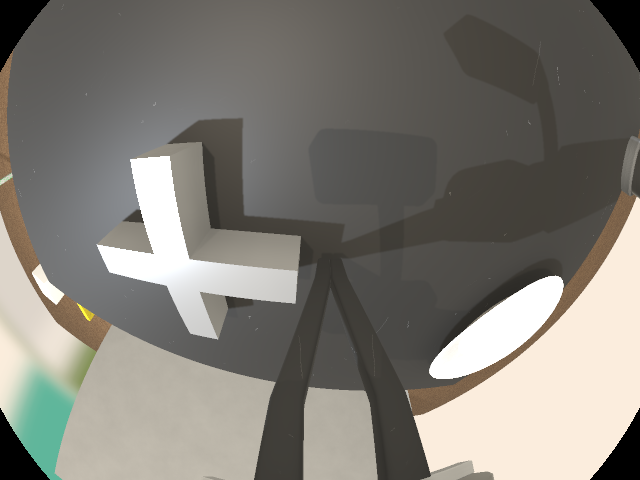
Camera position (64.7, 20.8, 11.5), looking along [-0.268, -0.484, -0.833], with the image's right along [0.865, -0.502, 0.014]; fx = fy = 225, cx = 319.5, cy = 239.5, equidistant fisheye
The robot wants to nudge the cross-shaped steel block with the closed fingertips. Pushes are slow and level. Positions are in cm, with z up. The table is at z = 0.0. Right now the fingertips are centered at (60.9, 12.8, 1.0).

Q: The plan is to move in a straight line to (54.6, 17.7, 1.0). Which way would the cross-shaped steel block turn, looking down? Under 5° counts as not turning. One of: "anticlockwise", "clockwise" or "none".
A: none
